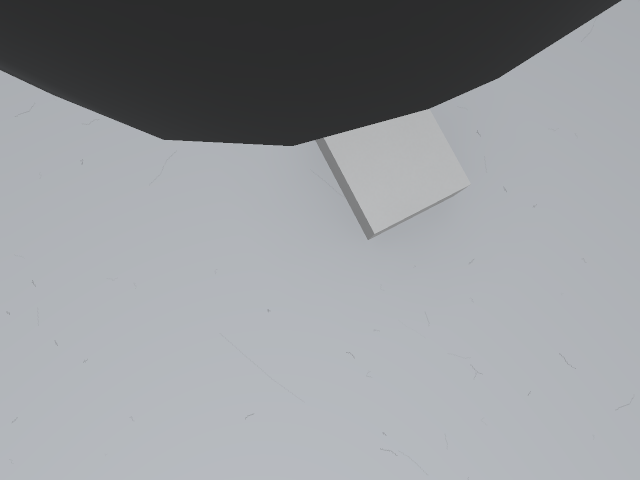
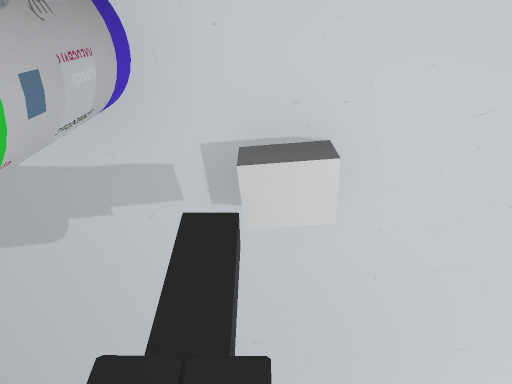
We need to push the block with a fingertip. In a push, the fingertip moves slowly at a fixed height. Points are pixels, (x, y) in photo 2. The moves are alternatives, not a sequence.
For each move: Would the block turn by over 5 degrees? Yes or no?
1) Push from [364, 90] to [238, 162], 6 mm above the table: Yes
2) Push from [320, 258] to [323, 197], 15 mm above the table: Yes
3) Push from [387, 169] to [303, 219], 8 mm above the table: Yes
